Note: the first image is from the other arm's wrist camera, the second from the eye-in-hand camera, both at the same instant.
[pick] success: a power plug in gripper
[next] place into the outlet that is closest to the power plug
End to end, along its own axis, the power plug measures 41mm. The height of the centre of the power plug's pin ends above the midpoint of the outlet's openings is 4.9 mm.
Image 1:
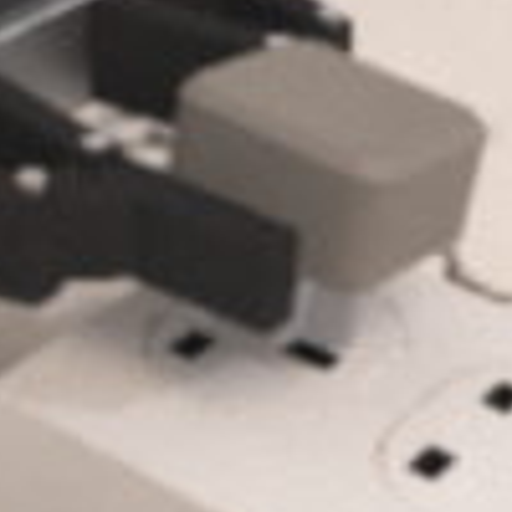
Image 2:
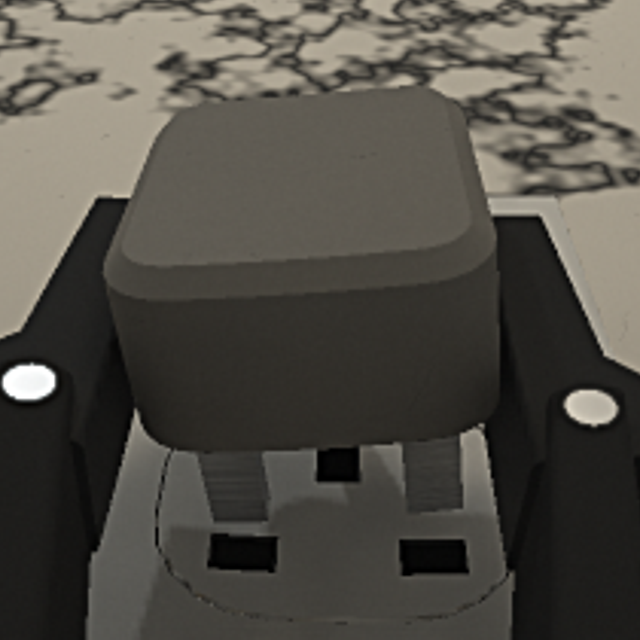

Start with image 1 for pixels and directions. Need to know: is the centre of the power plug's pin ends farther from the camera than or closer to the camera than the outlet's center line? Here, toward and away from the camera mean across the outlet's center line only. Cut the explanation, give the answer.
closer

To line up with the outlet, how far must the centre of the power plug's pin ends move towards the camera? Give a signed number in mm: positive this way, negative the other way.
-1.6

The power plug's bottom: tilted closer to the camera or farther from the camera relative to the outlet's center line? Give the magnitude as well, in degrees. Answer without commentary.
5.2° closer

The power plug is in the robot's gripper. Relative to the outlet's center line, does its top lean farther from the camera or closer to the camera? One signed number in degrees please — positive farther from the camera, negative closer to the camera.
5.2

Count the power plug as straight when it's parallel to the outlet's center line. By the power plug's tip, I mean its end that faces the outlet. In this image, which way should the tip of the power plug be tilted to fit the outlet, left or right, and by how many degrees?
Right, 7.0 degrees

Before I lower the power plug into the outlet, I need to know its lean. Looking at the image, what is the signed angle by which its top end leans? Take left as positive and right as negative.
-7.0°

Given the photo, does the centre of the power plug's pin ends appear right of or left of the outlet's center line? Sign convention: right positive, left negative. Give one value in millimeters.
2.6

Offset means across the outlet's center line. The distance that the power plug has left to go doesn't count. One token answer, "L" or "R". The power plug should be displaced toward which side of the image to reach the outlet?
L

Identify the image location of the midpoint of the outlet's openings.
(276, 337)

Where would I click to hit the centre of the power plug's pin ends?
(292, 320)

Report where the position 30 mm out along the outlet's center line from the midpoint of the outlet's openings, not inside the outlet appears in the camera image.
(284, 186)

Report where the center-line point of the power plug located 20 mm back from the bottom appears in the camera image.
(314, 215)

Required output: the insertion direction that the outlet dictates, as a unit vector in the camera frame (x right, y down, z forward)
[-0.02, 0.84, 0.55]

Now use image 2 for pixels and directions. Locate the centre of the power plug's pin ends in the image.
(339, 455)

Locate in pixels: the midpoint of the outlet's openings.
(338, 498)

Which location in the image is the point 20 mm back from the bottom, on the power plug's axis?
(322, 330)

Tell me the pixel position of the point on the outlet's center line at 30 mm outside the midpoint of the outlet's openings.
(352, 316)

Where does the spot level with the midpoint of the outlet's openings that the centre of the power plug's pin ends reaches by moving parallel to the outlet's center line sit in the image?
(337, 480)

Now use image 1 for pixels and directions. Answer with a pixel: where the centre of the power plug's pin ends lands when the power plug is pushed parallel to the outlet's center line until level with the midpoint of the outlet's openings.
(291, 343)

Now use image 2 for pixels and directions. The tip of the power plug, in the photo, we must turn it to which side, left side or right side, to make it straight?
left
